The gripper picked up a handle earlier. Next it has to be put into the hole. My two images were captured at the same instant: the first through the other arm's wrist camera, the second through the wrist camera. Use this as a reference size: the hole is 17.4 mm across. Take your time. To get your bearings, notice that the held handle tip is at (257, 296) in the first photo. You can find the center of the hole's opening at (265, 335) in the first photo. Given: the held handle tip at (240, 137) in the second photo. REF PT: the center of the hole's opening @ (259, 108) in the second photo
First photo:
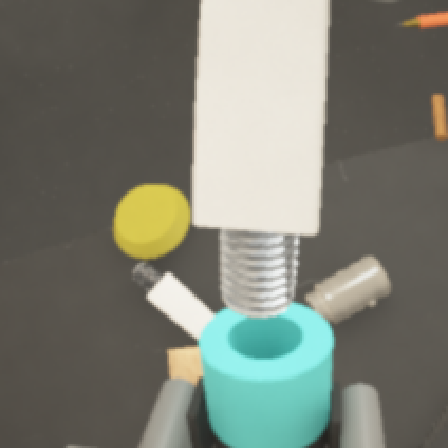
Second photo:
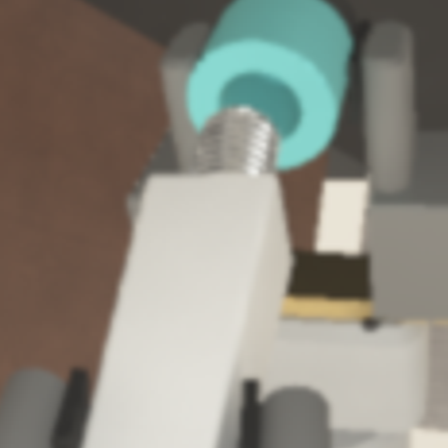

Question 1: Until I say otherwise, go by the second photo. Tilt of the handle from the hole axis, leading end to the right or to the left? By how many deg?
Left, 6 degrees
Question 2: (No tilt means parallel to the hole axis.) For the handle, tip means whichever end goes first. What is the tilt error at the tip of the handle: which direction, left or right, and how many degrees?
Left, 6°
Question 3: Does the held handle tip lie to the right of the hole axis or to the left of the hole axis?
Left
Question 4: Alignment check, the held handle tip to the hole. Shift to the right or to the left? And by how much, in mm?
Right, 1.3 mm
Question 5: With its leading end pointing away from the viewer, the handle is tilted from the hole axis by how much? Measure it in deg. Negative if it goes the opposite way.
-2
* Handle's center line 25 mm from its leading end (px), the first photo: (260, 193)
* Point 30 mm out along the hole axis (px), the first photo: (259, 214)
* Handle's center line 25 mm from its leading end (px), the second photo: (219, 229)
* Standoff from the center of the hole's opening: 10.5 mm
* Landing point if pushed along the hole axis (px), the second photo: (253, 107)
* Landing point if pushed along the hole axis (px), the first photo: (259, 334)
